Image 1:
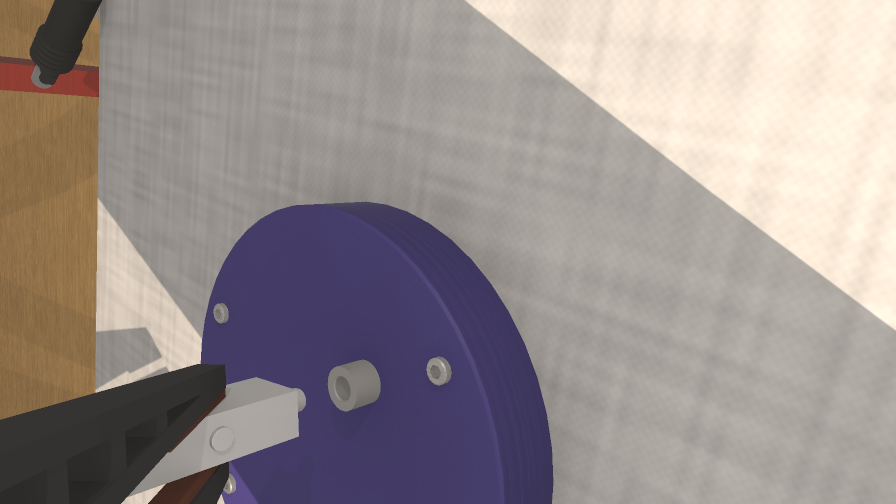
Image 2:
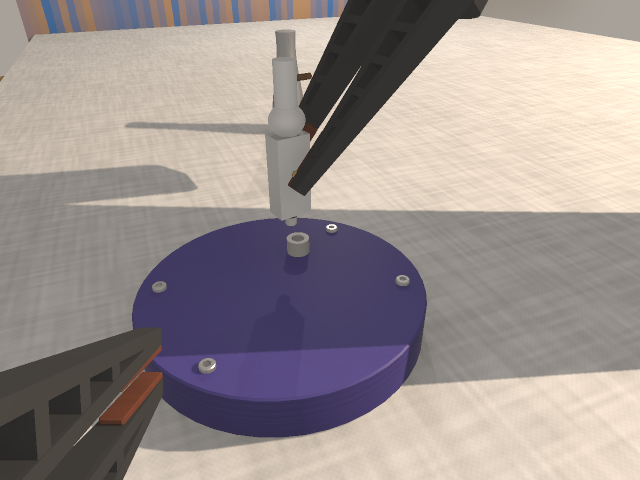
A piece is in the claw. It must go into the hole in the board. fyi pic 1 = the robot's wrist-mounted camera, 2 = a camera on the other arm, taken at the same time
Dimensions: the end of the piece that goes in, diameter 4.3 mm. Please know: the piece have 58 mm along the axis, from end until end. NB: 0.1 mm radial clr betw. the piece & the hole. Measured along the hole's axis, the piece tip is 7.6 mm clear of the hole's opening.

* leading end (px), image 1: [299, 398]
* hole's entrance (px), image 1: [342, 388]
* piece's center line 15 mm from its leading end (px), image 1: [226, 421]
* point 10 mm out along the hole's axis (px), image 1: [298, 402]
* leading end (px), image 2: [291, 223]
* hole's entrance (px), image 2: [297, 237]
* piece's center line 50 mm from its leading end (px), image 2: [285, 86]
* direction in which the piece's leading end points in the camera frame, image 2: [0.01, 0.86, 0.51]
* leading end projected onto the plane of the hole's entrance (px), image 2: [292, 240]
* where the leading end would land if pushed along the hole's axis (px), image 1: [332, 388]
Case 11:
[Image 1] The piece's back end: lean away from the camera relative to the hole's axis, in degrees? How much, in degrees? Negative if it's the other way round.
0
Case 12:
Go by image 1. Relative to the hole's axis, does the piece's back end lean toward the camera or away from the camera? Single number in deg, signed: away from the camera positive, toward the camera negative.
0
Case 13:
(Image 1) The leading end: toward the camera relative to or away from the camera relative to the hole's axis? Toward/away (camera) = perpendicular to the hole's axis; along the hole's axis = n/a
away
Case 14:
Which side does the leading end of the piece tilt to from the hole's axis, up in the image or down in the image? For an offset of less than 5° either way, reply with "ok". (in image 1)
ok
